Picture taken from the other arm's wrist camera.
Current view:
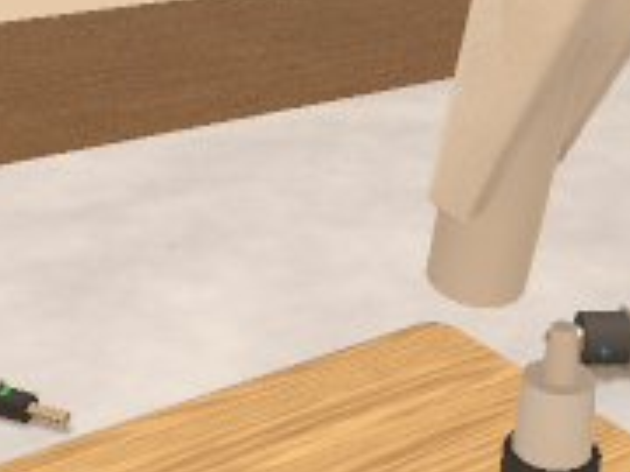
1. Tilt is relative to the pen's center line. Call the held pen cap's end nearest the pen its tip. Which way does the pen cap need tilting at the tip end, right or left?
Right
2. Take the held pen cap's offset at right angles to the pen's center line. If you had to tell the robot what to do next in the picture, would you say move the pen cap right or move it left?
I'd say move it right.
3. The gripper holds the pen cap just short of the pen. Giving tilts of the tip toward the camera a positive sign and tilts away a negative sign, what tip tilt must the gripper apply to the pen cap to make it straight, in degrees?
+8°
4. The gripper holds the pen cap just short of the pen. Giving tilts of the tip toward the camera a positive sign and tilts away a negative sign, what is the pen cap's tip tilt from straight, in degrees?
-8°
